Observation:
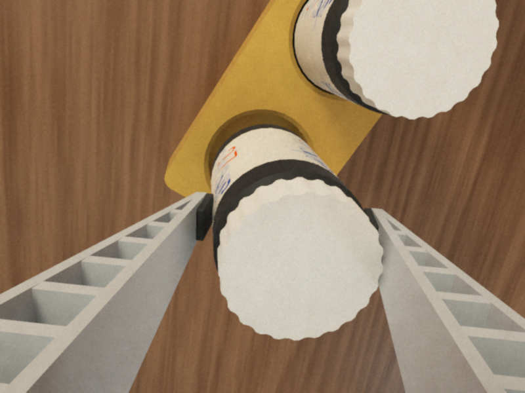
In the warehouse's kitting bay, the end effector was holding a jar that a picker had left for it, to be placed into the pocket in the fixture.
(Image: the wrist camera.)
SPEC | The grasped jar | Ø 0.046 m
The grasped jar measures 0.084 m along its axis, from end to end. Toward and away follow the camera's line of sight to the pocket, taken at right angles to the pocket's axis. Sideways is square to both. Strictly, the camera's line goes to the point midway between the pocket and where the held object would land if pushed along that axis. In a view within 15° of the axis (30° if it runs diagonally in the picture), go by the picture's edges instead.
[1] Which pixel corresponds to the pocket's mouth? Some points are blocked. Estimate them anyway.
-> (260, 166)
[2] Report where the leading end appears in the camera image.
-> (263, 175)
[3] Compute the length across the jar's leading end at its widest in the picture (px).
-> 95
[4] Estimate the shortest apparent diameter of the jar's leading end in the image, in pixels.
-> 90
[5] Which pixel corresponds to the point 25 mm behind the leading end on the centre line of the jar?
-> (271, 194)
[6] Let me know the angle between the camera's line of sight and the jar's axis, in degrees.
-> 18.6
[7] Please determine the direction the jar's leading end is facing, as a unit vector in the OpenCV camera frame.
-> [-0.12, -0.34, 0.93]
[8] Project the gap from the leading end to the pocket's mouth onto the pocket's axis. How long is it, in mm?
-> 11.3 mm
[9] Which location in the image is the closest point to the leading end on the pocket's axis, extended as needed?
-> (263, 173)
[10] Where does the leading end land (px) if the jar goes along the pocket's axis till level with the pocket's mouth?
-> (260, 168)
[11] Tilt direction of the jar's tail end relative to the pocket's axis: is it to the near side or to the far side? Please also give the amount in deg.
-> 0.0°
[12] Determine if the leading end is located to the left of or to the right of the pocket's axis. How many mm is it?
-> 0.4 mm left
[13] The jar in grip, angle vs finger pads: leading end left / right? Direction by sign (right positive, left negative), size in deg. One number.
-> -11.8
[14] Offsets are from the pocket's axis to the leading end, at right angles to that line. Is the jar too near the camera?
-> No
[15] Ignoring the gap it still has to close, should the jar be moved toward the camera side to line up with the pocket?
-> Yes
